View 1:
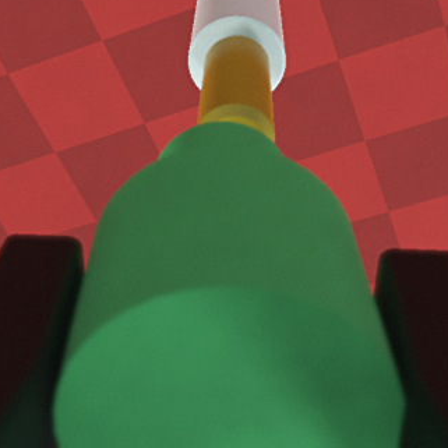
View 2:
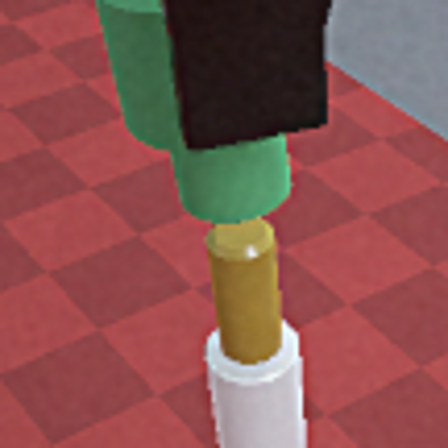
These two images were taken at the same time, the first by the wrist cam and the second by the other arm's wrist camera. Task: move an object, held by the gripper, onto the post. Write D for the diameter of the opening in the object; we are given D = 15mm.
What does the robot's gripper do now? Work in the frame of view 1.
Swing the object's back end 2° left and 3° away from the camera, pivoting on its leading end. Move the object 2 mm right. Then slide it straight on.

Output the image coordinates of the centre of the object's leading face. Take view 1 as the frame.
(220, 181)

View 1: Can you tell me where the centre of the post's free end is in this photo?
(235, 143)

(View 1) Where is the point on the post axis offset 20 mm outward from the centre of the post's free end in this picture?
(233, 210)

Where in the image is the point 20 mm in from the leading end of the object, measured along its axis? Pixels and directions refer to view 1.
(223, 255)

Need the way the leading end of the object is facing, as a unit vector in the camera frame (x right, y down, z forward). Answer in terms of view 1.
[0.03, -0.42, 0.91]

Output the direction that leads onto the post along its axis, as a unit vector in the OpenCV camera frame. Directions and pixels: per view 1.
[0.07, -0.48, 0.88]

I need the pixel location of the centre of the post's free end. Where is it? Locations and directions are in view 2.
(239, 231)

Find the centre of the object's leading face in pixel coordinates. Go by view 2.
(235, 189)

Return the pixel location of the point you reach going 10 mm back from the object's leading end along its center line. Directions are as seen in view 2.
(227, 147)

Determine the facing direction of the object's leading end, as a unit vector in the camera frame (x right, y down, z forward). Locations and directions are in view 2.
[0.10, 0.65, 0.75]

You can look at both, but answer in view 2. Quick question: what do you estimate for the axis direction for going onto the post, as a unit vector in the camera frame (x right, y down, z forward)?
[0.03, 0.64, 0.77]

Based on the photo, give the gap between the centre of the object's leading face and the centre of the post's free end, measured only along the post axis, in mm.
12

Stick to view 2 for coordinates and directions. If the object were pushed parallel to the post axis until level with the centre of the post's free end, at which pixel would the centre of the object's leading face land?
(240, 238)

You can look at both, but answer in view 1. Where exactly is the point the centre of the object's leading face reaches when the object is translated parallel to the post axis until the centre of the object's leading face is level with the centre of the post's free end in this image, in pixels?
(222, 141)
